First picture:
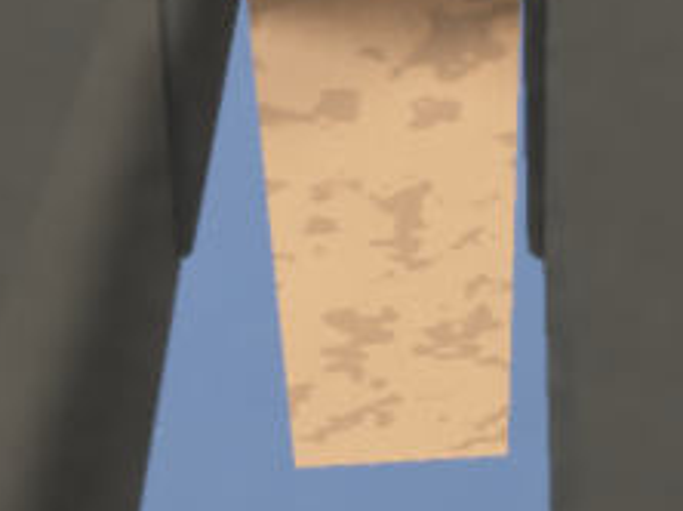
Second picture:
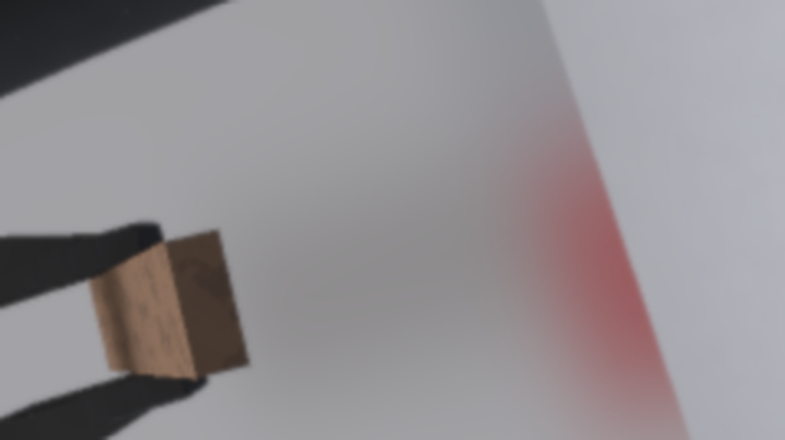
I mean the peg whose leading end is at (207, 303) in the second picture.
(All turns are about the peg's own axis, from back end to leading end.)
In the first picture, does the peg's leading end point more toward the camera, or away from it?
away
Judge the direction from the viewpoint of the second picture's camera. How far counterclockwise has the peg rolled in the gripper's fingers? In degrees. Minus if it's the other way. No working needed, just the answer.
-4
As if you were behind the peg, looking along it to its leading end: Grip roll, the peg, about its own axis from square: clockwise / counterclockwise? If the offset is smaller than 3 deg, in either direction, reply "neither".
counterclockwise
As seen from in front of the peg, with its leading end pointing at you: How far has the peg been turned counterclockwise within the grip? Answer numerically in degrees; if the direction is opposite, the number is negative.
-4
